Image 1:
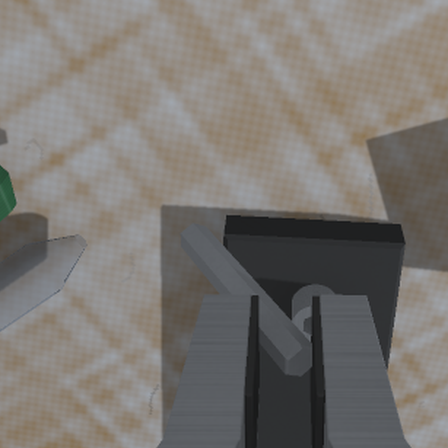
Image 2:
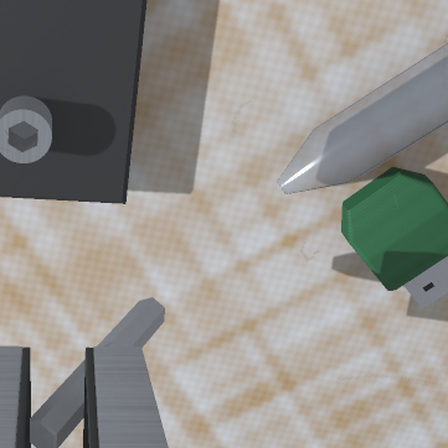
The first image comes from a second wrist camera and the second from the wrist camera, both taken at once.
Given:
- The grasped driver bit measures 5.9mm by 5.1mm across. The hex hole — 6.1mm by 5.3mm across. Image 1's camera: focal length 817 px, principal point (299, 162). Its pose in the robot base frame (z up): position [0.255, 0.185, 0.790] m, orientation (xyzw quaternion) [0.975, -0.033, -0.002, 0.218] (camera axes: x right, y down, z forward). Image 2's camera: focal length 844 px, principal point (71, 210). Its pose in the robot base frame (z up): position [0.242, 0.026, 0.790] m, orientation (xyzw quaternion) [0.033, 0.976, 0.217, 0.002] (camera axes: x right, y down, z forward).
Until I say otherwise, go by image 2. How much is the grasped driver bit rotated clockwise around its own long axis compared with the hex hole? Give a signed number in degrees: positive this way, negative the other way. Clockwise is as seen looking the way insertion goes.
-3.0

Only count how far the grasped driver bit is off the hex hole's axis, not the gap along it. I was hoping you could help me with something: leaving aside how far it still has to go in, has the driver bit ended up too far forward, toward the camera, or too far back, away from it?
back

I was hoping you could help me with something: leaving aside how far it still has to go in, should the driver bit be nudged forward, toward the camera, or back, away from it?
forward

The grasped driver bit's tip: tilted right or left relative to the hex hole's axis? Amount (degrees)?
right, 28.8°

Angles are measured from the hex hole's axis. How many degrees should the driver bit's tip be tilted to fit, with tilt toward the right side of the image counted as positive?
-28.8°

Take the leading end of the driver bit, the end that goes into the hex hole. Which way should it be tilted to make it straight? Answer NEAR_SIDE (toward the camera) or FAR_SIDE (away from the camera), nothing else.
NEAR_SIDE
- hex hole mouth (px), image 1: (315, 325)
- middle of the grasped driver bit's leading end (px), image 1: (192, 235)
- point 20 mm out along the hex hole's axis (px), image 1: (318, 388)
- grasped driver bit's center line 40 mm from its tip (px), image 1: (298, 359)
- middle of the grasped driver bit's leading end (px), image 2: (152, 310)
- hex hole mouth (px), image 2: (23, 136)
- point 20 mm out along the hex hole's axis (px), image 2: (17, 179)
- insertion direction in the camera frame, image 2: [-0.01, -0.42, 0.91]
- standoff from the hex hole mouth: 12.0 mm
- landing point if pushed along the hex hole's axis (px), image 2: (146, 277)
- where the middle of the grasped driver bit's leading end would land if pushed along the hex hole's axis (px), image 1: (199, 205)

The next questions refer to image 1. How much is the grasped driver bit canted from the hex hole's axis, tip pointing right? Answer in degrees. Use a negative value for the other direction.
-28.9

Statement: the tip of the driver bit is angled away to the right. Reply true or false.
false
